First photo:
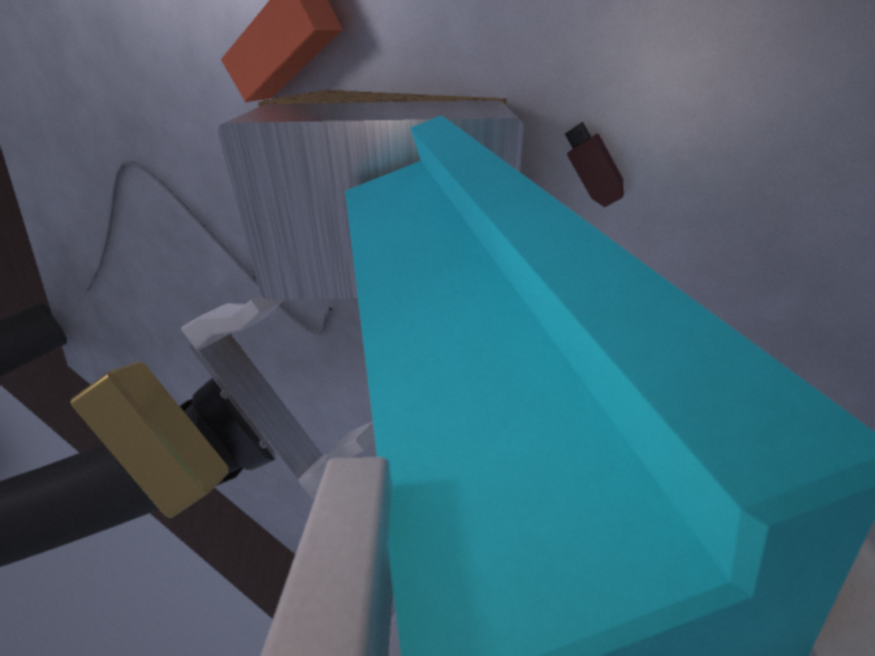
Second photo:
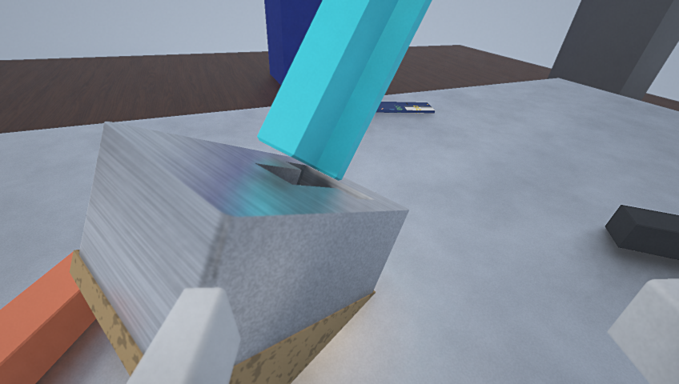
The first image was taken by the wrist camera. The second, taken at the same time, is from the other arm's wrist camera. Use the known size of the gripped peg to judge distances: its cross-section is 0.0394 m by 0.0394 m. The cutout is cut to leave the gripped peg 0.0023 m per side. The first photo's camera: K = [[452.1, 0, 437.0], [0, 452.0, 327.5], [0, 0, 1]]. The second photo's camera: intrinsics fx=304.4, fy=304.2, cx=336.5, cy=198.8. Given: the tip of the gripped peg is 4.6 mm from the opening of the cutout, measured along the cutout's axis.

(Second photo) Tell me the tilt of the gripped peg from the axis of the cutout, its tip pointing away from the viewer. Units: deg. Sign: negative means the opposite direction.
-8

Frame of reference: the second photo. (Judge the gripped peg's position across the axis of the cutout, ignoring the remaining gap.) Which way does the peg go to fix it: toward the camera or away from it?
Toward the camera, 8 mm.

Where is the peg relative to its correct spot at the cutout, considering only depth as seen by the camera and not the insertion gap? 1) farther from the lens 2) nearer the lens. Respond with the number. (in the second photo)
1

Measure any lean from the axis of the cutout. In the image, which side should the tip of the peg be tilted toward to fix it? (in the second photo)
Right

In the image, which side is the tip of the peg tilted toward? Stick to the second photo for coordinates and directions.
Left

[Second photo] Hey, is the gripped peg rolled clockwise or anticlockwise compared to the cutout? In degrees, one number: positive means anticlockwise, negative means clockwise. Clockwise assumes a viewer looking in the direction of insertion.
+17

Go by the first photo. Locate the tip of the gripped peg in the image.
(406, 191)

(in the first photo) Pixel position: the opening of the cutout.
(409, 220)

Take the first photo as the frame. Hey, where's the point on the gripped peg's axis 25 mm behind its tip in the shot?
(417, 215)

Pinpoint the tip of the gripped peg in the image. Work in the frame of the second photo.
(292, 157)

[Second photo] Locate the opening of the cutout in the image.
(309, 177)

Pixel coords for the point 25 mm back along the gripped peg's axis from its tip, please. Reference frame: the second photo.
(317, 106)

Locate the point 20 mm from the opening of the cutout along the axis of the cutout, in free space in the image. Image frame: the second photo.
(325, 133)

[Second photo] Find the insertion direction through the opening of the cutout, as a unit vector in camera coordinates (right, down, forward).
[-0.35, 0.91, 0.22]

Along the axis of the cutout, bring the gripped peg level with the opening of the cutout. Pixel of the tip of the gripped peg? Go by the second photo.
(289, 167)

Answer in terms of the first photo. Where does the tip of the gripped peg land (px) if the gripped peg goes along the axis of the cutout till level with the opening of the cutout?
(406, 188)

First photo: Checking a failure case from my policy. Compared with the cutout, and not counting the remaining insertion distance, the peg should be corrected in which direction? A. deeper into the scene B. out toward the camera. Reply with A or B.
A

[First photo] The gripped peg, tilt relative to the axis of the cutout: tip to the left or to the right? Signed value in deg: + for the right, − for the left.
-11

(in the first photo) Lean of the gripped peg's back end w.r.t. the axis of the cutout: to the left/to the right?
right
